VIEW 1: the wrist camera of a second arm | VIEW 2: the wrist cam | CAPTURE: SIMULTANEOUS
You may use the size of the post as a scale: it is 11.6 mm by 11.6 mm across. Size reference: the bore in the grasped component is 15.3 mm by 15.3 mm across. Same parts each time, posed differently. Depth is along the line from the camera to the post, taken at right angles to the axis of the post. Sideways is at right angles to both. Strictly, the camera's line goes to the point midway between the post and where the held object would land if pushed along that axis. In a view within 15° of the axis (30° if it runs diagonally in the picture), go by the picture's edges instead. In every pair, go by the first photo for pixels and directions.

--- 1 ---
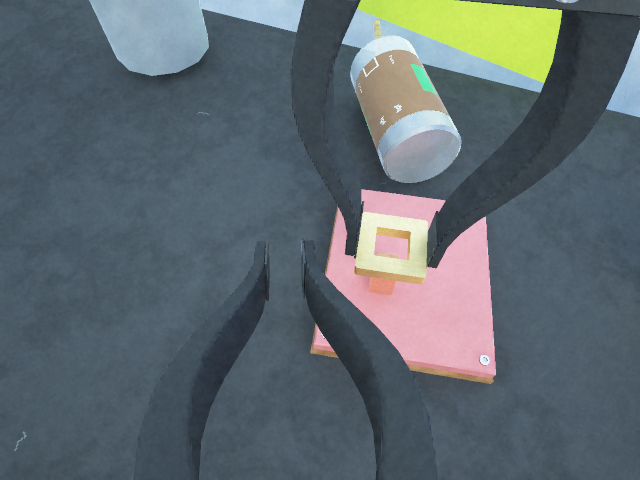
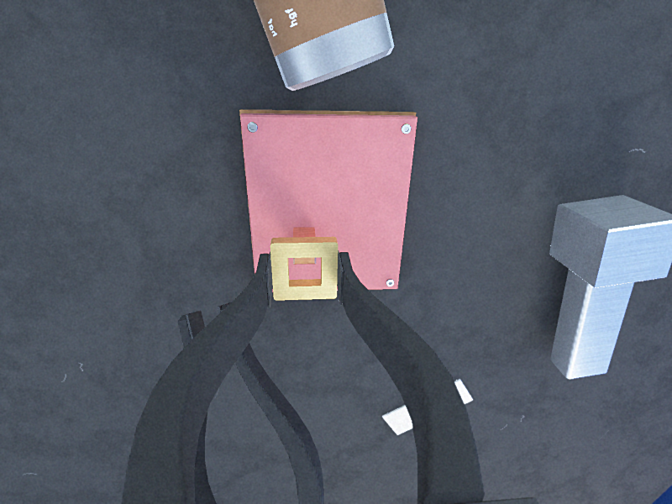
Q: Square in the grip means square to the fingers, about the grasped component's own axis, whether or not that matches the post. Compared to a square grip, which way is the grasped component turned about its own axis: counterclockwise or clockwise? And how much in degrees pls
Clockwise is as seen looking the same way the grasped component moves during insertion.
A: 0°
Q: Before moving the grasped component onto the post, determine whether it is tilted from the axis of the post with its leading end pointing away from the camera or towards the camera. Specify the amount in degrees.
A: 0°
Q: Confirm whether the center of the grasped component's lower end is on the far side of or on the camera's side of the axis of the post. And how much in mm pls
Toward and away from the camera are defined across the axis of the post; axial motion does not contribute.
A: 0 mm

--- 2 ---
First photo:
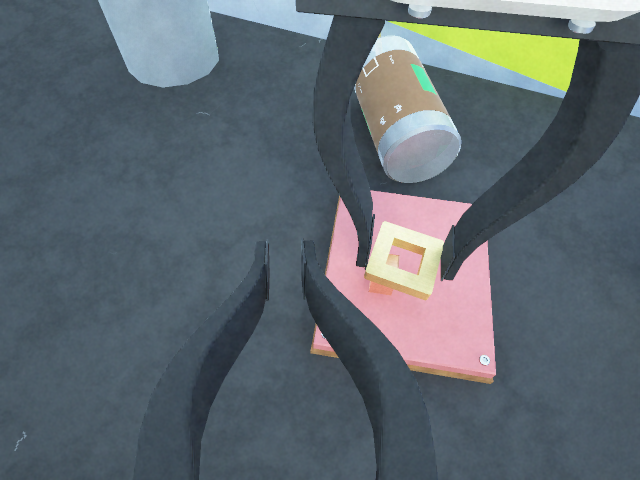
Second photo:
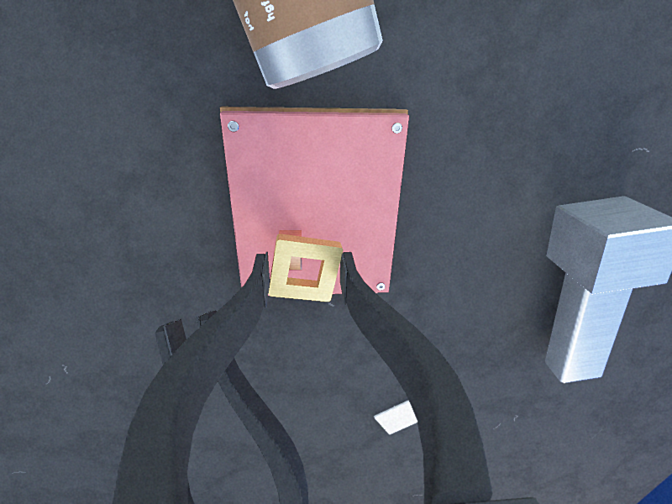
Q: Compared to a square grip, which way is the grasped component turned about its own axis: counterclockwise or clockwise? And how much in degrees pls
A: clockwise, 11°

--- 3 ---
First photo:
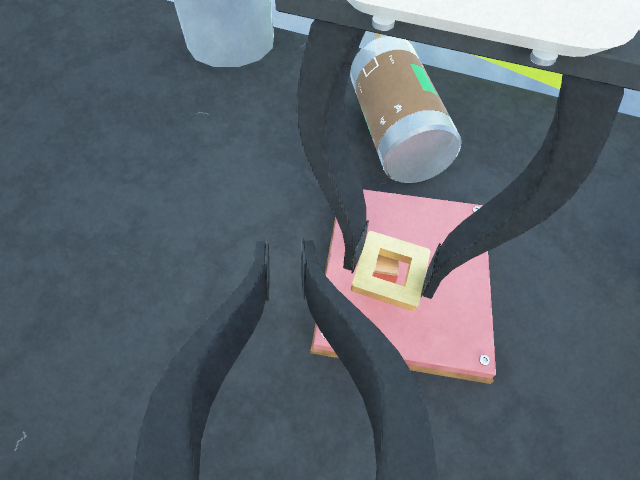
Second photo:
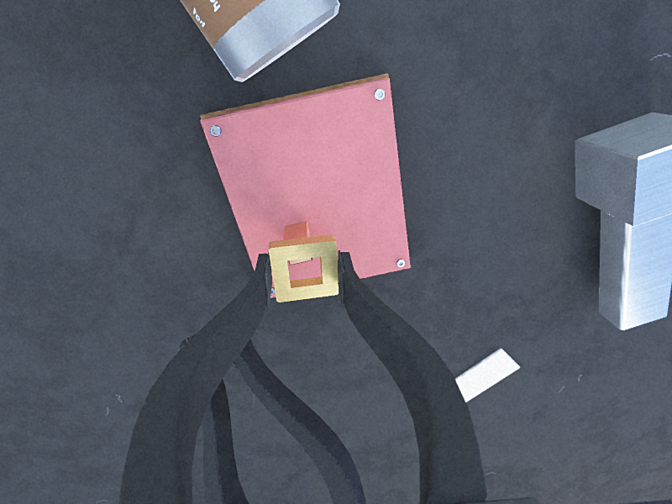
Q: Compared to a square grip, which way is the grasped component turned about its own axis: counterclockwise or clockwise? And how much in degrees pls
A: counterclockwise, 4°
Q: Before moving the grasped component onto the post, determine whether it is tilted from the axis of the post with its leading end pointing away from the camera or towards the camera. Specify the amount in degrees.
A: away, 2°
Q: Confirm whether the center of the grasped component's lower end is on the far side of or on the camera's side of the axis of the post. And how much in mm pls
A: camera's side, 6 mm

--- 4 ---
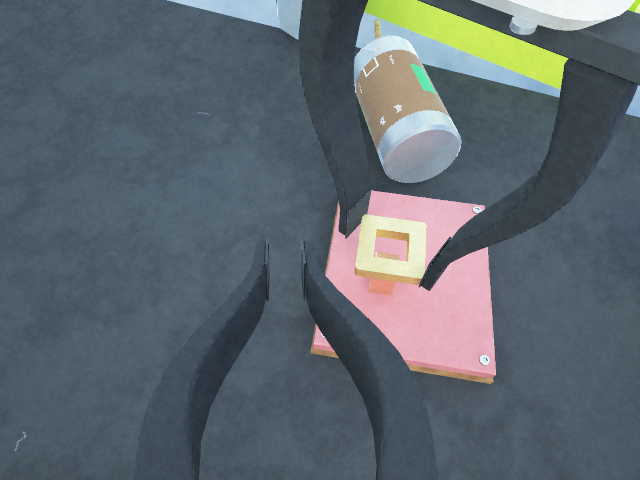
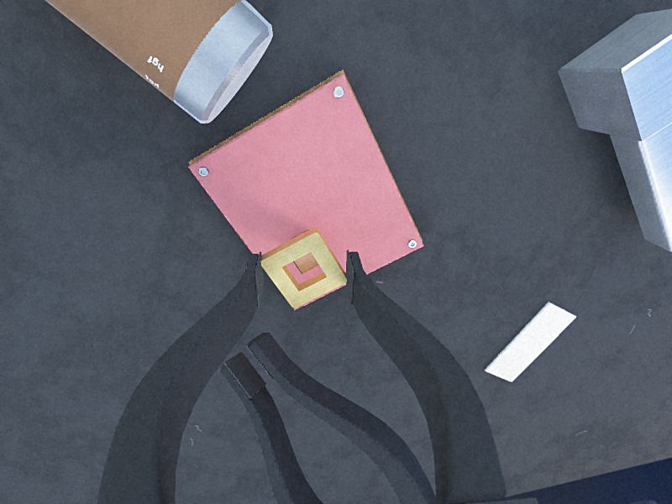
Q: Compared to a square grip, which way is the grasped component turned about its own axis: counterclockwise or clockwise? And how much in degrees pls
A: counterclockwise, 29°
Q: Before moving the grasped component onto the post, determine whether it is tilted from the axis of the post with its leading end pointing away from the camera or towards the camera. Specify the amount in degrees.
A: 0°
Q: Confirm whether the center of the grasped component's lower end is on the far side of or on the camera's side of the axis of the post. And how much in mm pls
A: far side, 2 mm

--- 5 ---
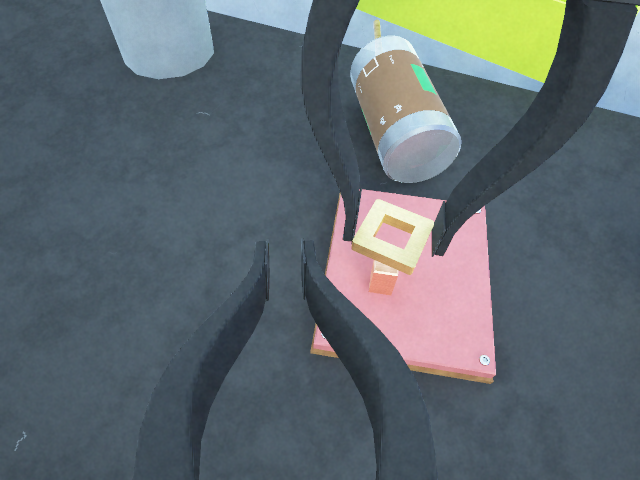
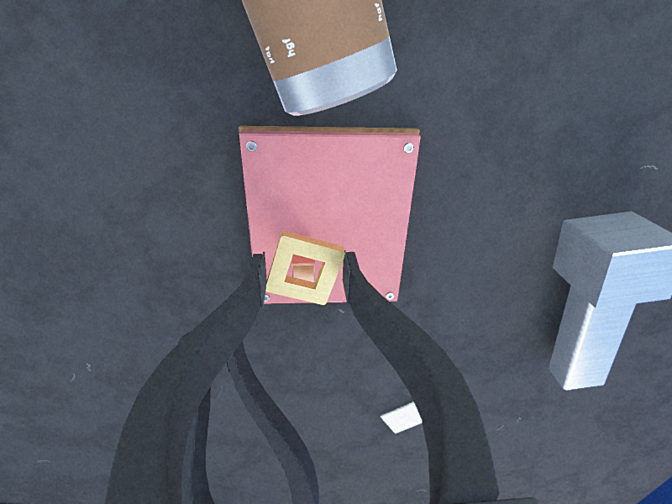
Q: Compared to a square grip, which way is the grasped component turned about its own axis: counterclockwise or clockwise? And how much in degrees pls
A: clockwise, 18°
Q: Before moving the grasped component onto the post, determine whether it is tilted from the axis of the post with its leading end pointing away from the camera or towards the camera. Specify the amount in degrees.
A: towards, 4°
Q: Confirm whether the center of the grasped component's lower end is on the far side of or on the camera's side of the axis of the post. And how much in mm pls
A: far side, 9 mm

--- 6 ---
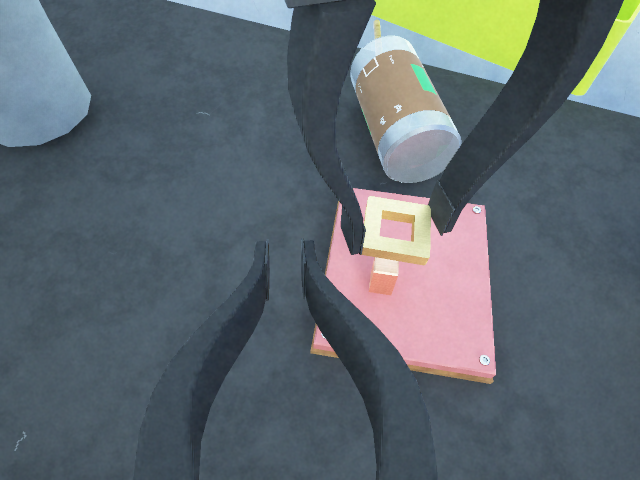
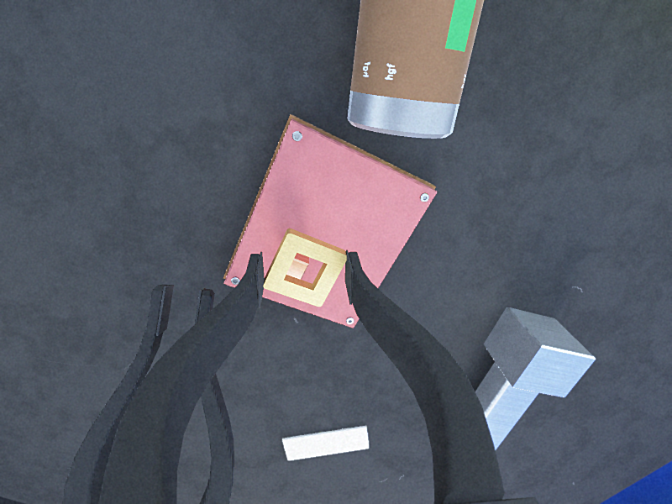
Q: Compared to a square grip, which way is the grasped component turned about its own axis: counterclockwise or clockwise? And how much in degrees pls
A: clockwise, 25°
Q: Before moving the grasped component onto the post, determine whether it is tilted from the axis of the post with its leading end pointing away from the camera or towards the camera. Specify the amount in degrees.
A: towards, 2°
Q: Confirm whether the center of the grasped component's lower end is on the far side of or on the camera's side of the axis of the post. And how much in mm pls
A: far side, 10 mm
